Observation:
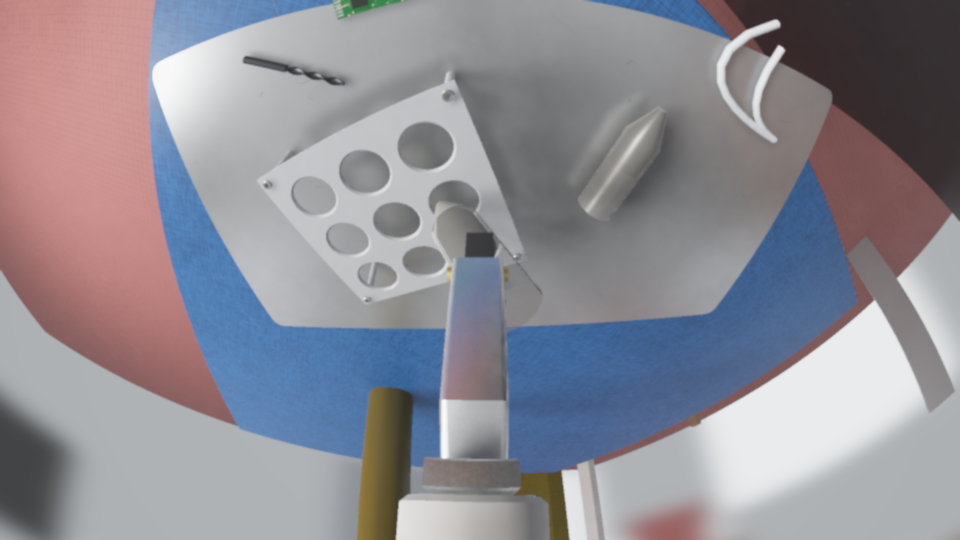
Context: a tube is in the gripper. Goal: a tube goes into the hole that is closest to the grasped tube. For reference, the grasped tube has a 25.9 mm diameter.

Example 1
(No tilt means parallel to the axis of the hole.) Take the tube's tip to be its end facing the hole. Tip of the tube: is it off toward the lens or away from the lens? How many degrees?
Away from the lens, 7°
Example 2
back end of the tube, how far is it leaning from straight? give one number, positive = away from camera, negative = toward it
-7°
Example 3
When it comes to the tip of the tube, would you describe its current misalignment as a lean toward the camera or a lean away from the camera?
Away
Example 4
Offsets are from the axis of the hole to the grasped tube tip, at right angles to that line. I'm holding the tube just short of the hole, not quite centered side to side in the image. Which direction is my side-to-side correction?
Rightward.
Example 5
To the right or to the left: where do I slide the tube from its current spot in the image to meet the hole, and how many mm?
To the right, 7.4 mm
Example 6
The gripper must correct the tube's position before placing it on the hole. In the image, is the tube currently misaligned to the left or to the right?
To the left
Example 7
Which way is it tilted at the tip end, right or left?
left
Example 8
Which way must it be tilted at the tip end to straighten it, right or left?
right
